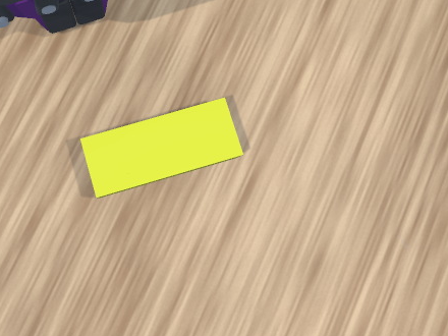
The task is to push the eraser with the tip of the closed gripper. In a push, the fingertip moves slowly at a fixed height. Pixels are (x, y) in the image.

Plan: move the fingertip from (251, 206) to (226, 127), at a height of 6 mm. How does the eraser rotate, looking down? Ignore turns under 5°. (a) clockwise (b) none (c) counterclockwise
c
